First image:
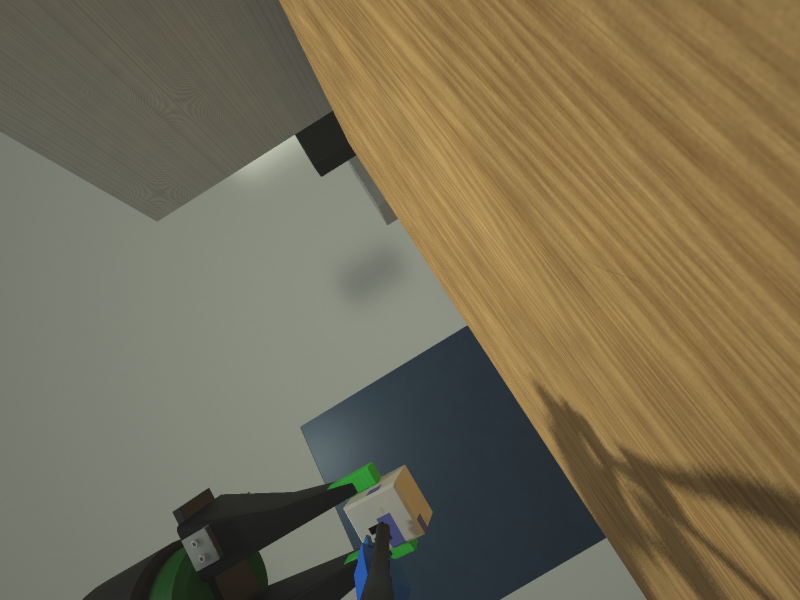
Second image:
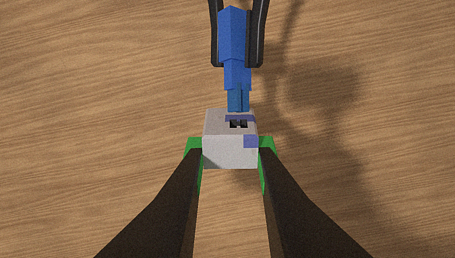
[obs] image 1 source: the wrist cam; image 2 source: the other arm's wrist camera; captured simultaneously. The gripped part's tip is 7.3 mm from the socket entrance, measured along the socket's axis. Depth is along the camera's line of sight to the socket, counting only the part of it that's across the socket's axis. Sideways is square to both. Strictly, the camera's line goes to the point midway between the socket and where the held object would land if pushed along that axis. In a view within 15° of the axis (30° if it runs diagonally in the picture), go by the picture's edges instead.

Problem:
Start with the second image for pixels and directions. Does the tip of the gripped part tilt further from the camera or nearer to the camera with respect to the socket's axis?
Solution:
nearer
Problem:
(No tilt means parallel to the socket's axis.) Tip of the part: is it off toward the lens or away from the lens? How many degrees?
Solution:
Toward the lens, 30.9°
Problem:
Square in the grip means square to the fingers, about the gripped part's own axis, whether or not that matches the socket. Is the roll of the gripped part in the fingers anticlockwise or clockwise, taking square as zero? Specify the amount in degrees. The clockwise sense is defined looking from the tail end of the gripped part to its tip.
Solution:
16.1° clockwise
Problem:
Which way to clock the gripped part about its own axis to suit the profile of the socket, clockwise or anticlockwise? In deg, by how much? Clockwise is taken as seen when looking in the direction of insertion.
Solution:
39.5° clockwise
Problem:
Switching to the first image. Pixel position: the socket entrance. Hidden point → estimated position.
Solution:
[380, 533]
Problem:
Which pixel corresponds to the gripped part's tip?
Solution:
[370, 545]
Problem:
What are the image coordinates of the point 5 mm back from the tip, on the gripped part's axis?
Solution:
[372, 549]
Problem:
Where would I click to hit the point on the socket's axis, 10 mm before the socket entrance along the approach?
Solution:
[372, 548]
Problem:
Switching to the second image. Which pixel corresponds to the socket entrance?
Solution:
[238, 123]
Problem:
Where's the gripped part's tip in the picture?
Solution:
[238, 111]
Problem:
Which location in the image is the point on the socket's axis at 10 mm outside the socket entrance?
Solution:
[238, 104]
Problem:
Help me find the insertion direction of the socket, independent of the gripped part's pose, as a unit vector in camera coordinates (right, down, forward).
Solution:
[0.01, 0.87, 0.50]
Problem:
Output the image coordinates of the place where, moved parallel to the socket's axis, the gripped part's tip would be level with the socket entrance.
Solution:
[238, 125]
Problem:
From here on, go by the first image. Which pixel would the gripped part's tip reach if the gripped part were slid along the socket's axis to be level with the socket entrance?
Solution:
[376, 535]
